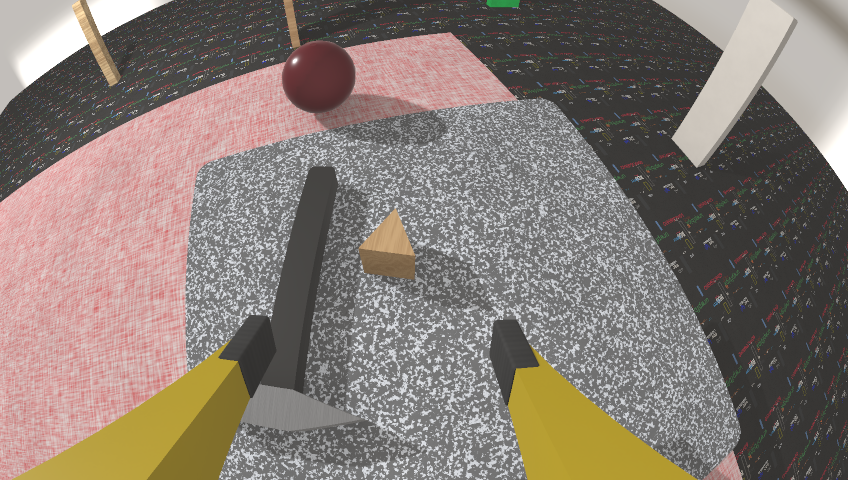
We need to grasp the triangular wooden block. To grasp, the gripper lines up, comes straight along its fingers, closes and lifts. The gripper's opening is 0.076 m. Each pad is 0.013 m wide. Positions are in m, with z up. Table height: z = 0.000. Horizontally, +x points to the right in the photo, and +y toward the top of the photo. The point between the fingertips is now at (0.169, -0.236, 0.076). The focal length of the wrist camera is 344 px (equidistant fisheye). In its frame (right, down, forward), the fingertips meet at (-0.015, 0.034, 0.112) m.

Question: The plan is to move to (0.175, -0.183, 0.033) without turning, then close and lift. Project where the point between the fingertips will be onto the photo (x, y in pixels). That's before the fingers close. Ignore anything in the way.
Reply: (402, 261)

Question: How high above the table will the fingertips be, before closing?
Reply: 0.033 m

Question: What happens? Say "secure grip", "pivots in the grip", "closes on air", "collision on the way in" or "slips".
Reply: closes on air
